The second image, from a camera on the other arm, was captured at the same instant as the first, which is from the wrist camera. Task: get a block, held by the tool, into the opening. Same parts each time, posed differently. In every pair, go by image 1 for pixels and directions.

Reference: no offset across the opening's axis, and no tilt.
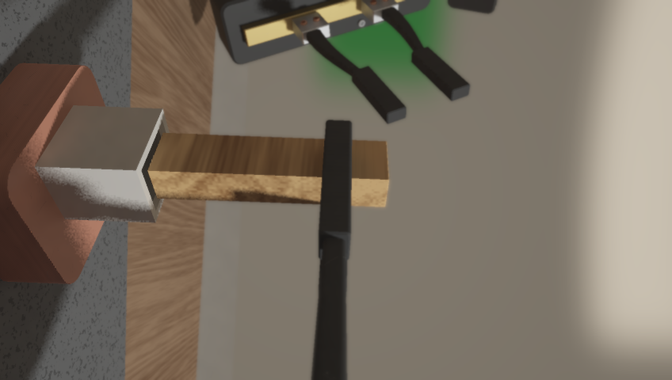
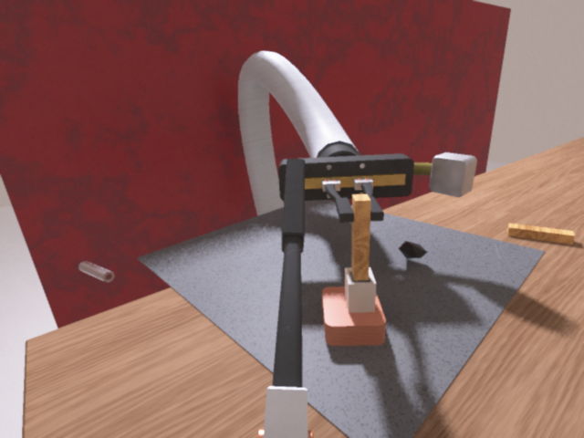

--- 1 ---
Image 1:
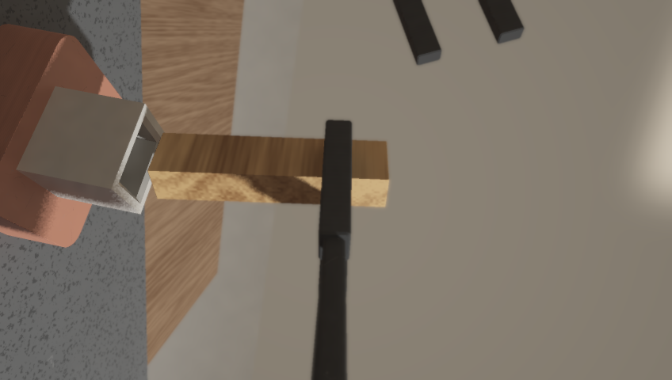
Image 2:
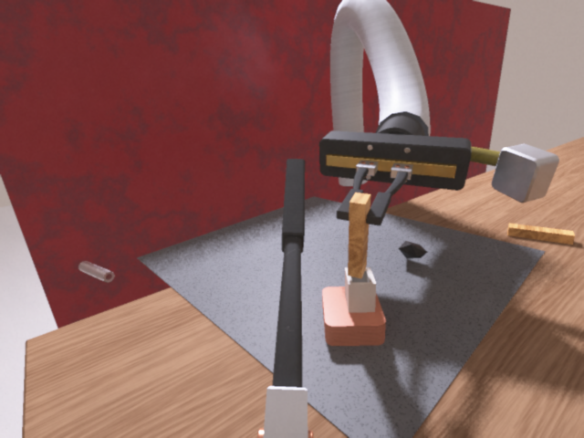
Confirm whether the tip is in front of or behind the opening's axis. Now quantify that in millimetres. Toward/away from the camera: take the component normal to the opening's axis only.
2.2 mm behind
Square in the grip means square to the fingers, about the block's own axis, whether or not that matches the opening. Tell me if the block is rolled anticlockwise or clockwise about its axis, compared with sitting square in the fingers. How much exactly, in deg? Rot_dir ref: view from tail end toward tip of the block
0°
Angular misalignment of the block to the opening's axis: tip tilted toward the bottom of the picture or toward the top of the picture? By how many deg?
9° down
